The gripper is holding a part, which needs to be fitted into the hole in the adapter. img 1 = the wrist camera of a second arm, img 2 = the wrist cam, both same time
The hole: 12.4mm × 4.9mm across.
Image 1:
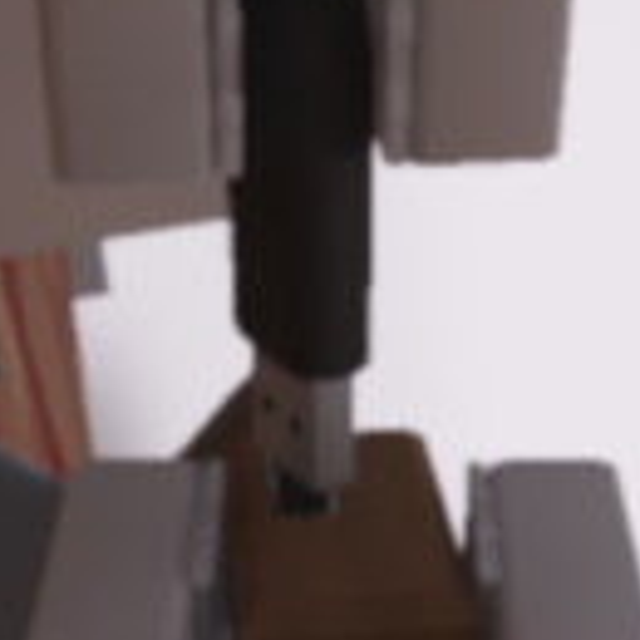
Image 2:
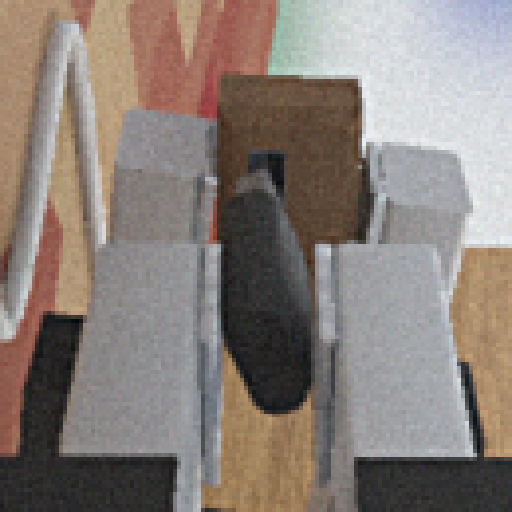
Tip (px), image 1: [303, 462]
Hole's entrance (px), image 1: [300, 482]
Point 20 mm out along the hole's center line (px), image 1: [296, 290]
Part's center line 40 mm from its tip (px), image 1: [295, 39]
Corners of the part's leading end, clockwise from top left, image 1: [253, 442], [293, 432], [355, 482], [313, 494]
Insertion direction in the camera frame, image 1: [0.01, 0.85, 0.52]
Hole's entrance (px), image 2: [265, 191]
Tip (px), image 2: [266, 208]
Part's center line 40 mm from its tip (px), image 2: [266, 340]
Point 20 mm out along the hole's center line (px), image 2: [265, 250]
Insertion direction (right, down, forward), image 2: [-0.02, -0.48, 0.88]
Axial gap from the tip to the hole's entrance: 3 mm
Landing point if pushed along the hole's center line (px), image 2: [266, 200]
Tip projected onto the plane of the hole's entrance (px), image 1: [303, 489]
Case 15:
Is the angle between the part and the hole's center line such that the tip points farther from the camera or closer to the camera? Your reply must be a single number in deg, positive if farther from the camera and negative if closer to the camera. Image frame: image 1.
-1
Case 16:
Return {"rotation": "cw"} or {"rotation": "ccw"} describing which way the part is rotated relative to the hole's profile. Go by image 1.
{"rotation": "ccw"}
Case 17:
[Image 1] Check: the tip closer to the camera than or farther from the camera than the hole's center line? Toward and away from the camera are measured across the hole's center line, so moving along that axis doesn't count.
Closer
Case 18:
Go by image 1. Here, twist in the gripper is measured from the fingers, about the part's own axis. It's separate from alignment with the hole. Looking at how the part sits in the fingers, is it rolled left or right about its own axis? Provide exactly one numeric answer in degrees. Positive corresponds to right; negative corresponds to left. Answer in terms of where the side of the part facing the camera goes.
22
